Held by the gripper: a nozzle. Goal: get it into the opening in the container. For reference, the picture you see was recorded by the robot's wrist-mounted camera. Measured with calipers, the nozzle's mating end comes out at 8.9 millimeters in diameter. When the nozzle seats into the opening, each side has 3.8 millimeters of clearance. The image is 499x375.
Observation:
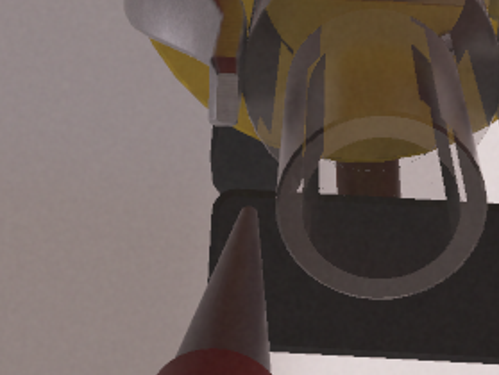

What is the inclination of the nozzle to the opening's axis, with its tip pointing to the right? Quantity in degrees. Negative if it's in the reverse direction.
1

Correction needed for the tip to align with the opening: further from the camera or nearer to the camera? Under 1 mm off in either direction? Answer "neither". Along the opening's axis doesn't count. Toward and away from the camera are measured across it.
neither

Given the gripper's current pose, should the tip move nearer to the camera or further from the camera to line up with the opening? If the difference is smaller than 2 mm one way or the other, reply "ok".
ok
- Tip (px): (248, 213)
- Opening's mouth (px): (381, 210)
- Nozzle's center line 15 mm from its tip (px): (236, 289)
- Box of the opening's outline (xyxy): [302, 137, 460, 278]
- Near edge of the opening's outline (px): (385, 137)
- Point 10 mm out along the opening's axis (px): (384, 256)
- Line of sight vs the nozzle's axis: 28°
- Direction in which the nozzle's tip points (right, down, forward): [0.04, -0.45, 0.89]
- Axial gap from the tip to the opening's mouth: 2.4 mm
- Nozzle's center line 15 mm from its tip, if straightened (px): (239, 288)
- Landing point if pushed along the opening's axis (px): (250, 203)
